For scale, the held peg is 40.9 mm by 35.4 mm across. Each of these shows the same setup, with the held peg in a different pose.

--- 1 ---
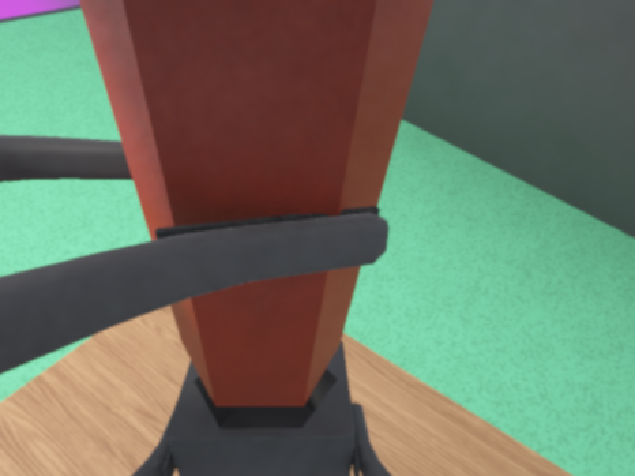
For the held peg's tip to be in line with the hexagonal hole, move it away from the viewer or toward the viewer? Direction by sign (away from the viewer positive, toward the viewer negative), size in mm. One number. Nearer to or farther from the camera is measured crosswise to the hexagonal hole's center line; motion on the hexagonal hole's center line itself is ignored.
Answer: 2.8
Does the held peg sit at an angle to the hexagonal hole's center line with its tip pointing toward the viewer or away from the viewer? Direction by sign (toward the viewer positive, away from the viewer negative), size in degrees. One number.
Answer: -20
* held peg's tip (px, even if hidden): (262, 345)

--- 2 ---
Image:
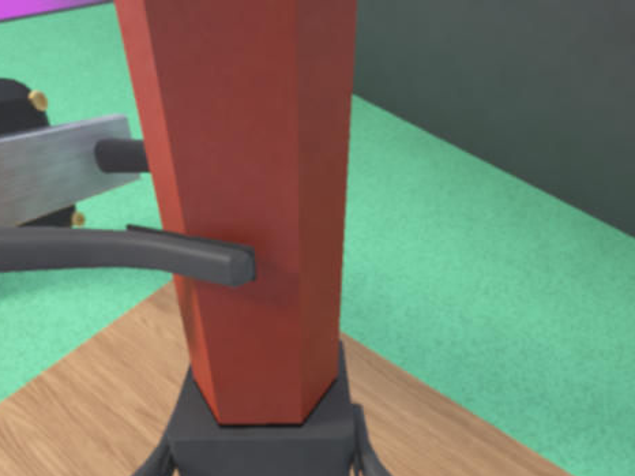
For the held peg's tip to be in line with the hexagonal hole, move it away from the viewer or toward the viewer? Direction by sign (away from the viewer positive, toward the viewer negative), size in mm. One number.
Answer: 0.0
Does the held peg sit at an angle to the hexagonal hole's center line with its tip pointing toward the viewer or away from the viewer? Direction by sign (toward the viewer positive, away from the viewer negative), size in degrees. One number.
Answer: 0
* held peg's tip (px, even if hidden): (265, 378)

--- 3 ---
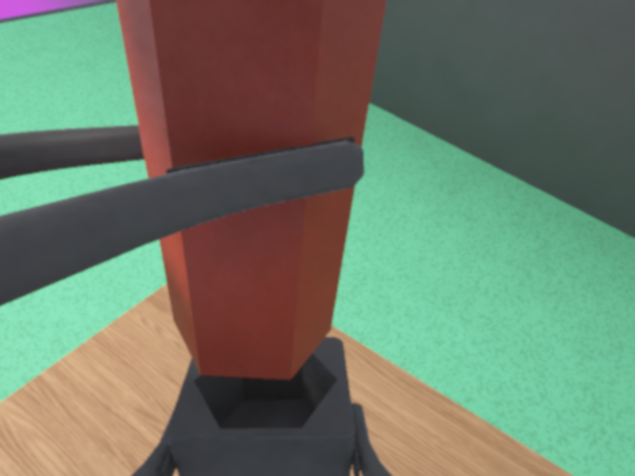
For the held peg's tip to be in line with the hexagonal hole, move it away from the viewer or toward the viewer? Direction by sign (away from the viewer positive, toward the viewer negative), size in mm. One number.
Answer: -0.4
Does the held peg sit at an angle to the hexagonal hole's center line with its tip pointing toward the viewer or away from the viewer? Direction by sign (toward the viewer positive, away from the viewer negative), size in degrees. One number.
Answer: -8
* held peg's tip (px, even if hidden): (253, 328)

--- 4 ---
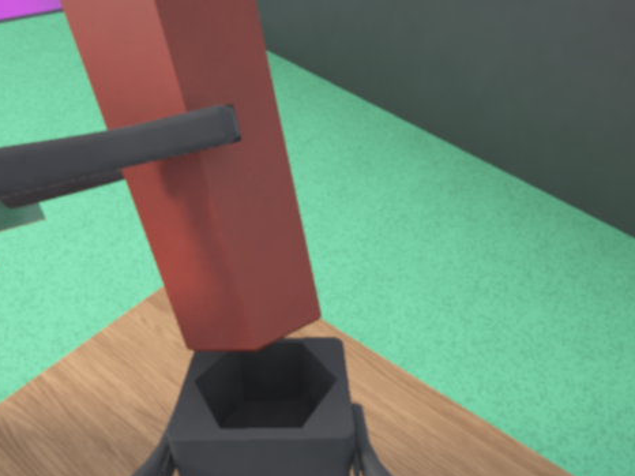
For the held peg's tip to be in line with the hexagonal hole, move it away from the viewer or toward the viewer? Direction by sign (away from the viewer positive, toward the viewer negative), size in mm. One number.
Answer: -7.0
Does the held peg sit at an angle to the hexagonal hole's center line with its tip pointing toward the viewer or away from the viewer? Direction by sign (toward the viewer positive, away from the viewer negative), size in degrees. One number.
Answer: 13
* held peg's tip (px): (255, 322)

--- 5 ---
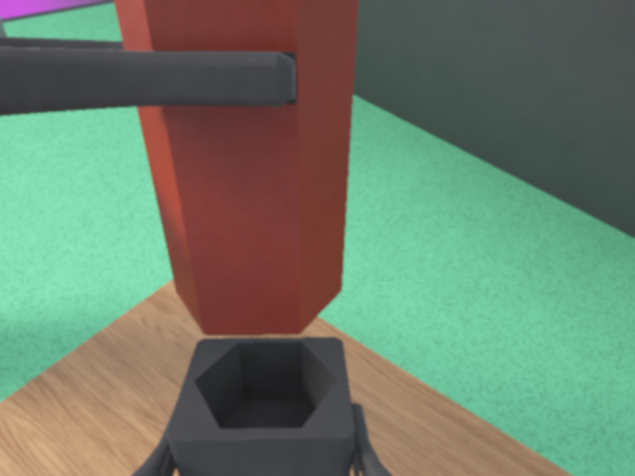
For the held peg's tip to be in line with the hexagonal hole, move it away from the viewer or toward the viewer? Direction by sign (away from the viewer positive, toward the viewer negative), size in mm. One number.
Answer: 0.1
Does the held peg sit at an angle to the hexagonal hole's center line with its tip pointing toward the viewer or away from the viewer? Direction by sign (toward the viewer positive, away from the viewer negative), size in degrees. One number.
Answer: 0
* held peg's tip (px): (259, 295)

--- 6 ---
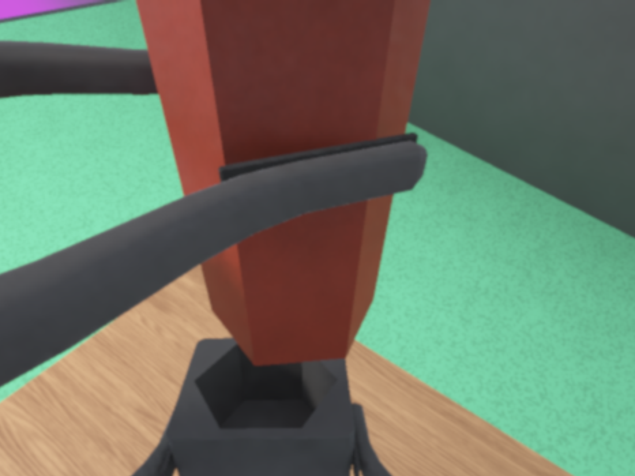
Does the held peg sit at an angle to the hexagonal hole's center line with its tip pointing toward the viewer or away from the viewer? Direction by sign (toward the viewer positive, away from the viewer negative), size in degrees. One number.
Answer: -15
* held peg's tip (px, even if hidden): (294, 308)

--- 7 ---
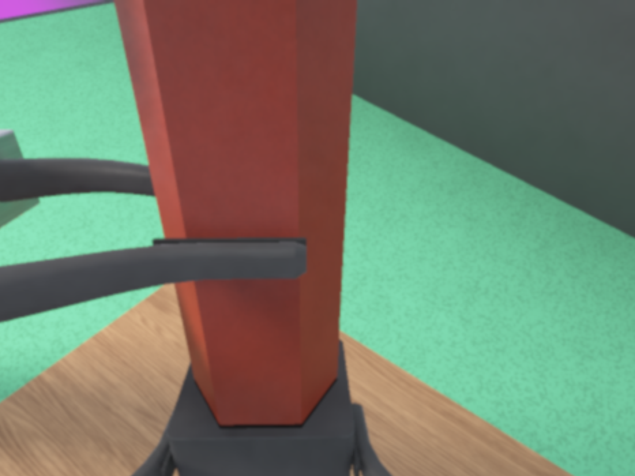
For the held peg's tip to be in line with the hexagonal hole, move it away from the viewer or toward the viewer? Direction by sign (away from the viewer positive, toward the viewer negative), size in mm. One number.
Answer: 0.0
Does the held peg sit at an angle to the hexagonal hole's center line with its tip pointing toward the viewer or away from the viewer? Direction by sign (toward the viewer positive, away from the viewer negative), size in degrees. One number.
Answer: 0
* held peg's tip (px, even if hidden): (265, 379)

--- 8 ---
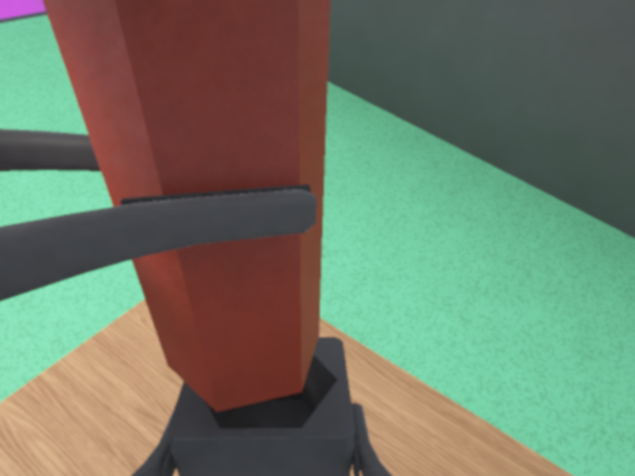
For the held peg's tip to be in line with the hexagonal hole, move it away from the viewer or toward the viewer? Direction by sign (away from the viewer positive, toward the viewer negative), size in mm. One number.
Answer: 0.7
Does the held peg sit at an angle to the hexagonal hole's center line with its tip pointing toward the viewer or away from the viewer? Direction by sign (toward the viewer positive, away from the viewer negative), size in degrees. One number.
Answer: -8
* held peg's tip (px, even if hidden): (247, 352)
